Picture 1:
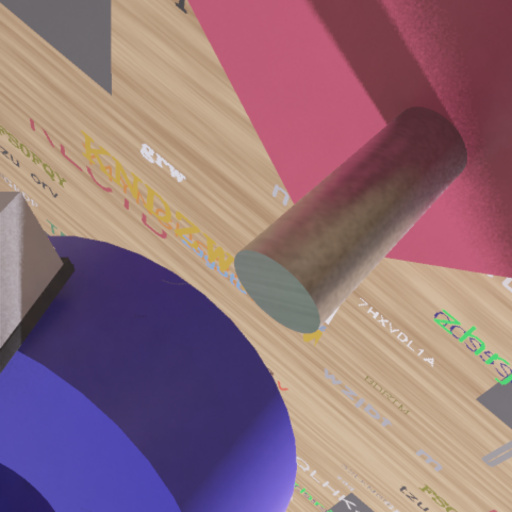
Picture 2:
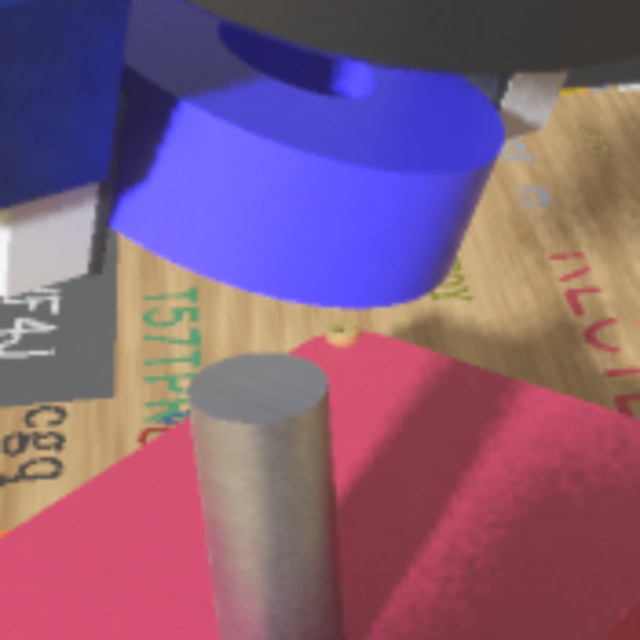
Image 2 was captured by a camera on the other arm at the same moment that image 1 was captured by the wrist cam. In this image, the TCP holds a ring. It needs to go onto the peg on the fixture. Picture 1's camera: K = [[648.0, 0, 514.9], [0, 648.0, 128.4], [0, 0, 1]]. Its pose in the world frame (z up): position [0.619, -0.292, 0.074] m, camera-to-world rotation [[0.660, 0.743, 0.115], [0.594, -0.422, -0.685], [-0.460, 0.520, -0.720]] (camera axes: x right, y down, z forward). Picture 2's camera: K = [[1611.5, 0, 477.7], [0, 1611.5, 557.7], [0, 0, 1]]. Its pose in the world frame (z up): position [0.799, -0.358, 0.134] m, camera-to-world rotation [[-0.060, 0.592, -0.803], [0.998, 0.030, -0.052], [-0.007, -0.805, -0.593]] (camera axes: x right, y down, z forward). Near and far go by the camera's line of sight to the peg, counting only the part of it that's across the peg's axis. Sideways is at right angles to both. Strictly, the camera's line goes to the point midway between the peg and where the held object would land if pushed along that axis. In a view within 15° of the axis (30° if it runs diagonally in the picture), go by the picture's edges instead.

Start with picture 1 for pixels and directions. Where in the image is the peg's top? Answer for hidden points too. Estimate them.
x=276, y=293

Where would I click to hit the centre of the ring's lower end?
x=122, y=408

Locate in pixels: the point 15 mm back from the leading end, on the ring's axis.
x=14, y=506

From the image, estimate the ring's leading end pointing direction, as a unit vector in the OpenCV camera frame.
[0.22, -0.31, 0.93]

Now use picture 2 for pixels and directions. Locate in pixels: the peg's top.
x=257, y=386

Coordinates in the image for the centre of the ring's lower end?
x=253, y=188

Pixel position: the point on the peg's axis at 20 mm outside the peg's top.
x=243, y=239

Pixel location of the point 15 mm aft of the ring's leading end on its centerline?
x=291, y=72

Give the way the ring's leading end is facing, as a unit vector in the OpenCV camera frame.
[-0.37, 0.75, 0.55]

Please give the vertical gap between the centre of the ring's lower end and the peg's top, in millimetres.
25.1 mm

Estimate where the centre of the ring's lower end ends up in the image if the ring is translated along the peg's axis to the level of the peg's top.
x=271, y=374

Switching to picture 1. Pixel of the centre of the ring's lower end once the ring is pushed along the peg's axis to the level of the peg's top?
x=264, y=276

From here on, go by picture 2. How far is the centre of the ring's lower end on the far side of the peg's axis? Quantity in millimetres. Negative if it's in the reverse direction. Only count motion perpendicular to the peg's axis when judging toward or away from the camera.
2.9

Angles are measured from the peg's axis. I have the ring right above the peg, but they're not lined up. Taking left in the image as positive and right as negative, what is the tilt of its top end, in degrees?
-22°

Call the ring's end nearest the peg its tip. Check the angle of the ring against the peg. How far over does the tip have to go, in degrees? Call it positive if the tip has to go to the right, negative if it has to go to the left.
+22°

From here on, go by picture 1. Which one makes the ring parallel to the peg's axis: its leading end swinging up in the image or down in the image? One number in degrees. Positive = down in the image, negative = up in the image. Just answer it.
0

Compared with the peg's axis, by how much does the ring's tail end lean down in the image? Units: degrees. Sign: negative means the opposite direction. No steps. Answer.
0
